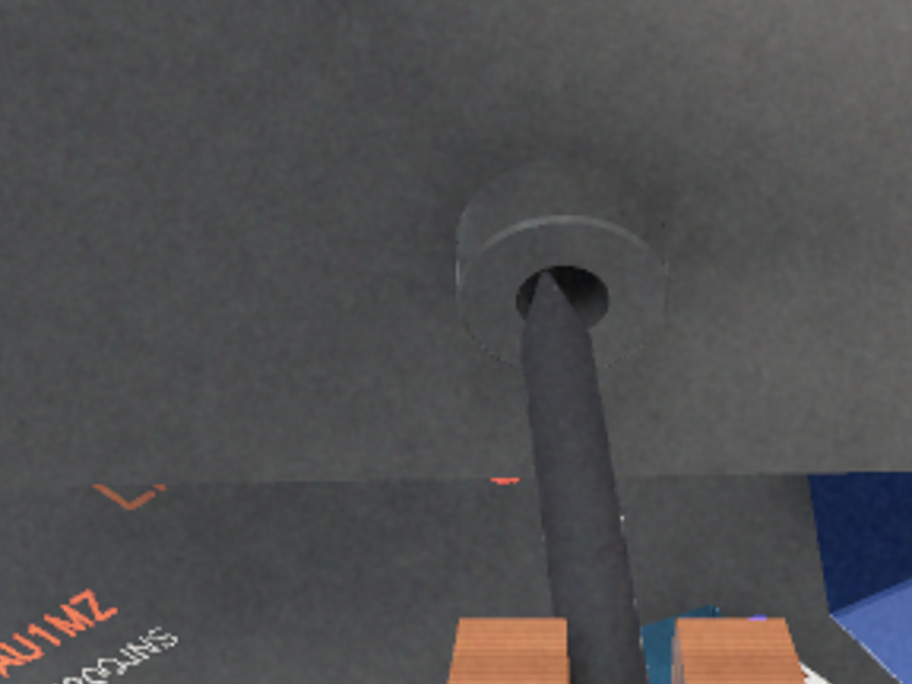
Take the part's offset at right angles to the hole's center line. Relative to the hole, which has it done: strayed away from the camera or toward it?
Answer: toward
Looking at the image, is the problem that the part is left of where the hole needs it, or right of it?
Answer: It's left of it.
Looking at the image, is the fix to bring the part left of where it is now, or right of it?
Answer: The fix is to bring it right.
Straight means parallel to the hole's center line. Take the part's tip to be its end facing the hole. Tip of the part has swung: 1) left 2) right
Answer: 1
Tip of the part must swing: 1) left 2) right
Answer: 2
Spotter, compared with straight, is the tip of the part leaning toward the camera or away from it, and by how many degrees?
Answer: Away from the camera, 2°
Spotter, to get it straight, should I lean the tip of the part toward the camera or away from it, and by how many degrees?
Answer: Toward the camera, 2°
